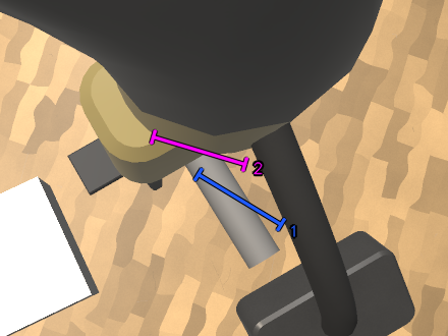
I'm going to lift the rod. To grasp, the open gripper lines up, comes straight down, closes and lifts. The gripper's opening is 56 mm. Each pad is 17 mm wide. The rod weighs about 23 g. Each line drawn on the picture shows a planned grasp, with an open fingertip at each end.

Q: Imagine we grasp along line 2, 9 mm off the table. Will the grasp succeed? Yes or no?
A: No
